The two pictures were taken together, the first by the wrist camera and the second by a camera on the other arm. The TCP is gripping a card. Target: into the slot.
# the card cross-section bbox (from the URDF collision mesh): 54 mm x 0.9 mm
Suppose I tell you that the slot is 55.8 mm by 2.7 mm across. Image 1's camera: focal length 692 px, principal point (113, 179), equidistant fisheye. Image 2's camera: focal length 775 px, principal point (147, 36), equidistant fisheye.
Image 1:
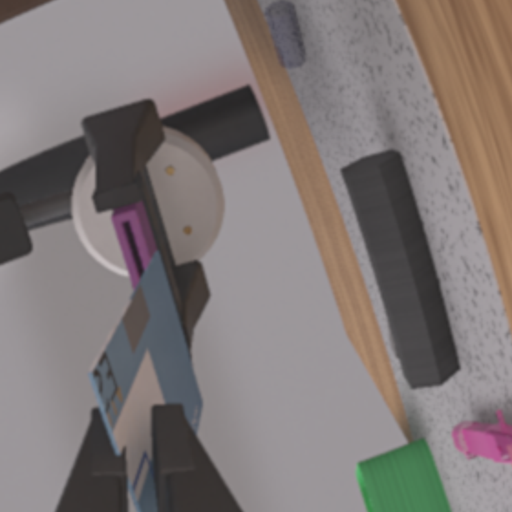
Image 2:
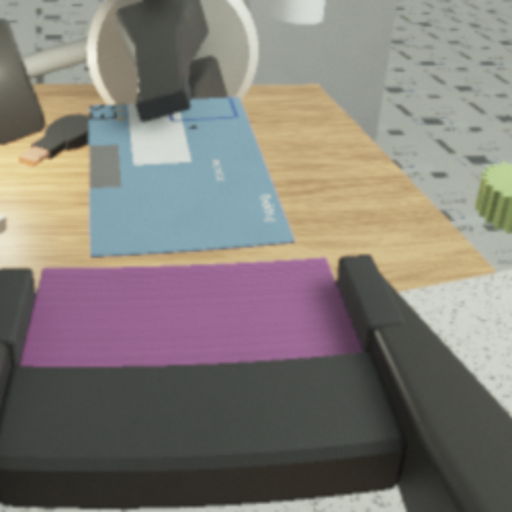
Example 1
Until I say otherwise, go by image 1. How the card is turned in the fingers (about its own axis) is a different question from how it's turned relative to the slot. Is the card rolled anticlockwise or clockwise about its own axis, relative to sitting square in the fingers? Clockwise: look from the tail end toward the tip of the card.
Anticlockwise

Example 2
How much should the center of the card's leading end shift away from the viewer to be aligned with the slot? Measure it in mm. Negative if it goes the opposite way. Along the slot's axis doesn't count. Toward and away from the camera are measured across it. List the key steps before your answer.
Image 1: tip at (180, 329), slot at (148, 294)
Image 2: tip at (193, 251), slot at (185, 281)
Let g be the gap along the axis, d the offset away from image 1's camera, and s the offset to the right in image 1
s ≈ 10.8 mm
In image 1 it looks 11.1 mm out along the axis: 0.36 g + 0.93 d - 0.06 s = 11.1
In image 2 it looks 7.8 mm out along the axis: 0.54 g + 0.18 d - 0.82 s = 7.8
Solving: g = 30.6 mm, d = 0.8 mm
=> -0.8

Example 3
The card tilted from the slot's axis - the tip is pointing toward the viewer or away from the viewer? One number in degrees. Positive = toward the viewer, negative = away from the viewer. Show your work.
Tip at (180, 329)
50 mm back along its center line: (156, 404)
If it were straight, that would be at (186, 410)
The difference has a component of 5.3 px toward the viewer
At about 3.38 px/mm, that's 5.3 / 3.38 = 1.6 mm
Its tail end leans asin(1.6 / 50) = 2° that way, so its tip points away from the viewer
=> -2

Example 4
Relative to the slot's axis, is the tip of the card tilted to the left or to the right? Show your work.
Tip at (180, 329)
50 mm back along its center line: (156, 404)
If it were straight, that would be at (186, 410)
The difference has a component of 29.7 px to the left
At about 4.0 px/mm, that's 29.7 / 4.0 = 7.4 mm
Its tail end leans asin(7.4 / 50) = 9° that way, so its tip points to the right
=> Right
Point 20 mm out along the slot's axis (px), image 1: (147, 315)
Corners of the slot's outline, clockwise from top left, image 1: (121, 223), (129, 221), (172, 359), (165, 361)
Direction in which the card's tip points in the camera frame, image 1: [0.21, -0.18, 0.96]
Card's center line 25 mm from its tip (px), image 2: (183, 197)
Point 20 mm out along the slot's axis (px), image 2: (182, 237)
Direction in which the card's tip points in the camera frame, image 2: [0.07, 0.38, -0.92]
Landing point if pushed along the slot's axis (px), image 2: (200, 318)
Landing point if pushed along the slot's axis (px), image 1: (178, 294)

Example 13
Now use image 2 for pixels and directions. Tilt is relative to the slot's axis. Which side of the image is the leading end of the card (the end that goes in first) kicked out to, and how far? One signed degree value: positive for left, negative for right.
-3°

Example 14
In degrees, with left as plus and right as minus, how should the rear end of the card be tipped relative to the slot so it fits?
-3°

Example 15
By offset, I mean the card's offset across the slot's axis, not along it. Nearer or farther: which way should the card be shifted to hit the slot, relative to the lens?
Nearer

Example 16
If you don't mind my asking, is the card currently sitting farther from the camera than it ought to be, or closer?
farther
